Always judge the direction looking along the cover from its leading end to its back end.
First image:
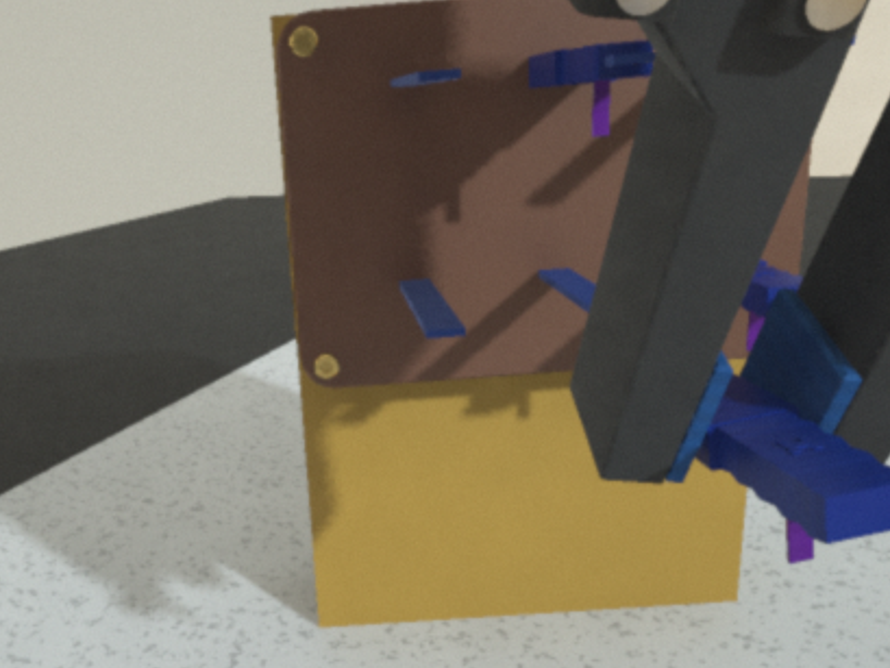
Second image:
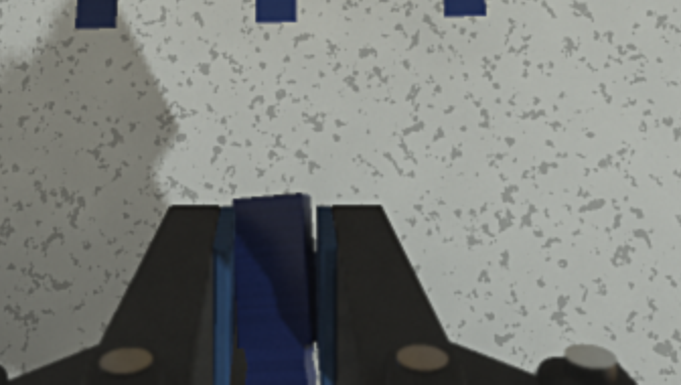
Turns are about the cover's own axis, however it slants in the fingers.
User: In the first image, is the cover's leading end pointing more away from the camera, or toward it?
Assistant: Away
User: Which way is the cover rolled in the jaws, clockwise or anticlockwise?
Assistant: Clockwise
